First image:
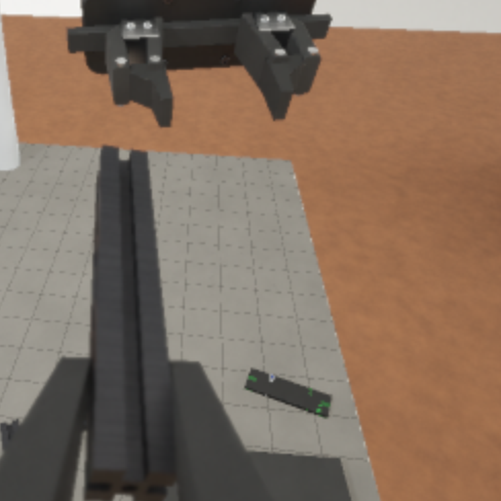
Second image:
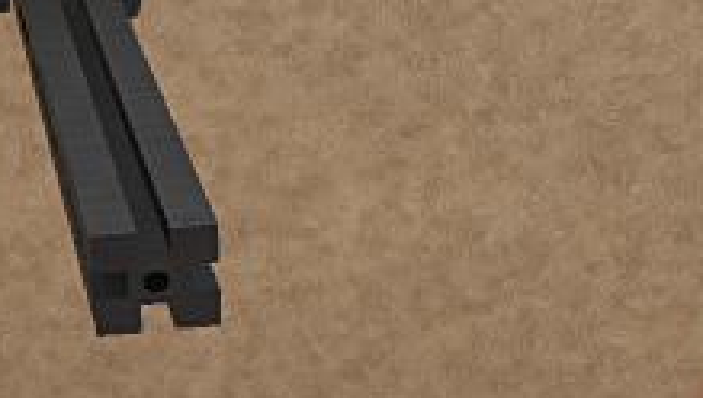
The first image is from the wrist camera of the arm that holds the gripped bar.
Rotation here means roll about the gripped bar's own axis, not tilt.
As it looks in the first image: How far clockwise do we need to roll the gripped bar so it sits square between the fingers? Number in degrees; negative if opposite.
-10

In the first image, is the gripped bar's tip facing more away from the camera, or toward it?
Away
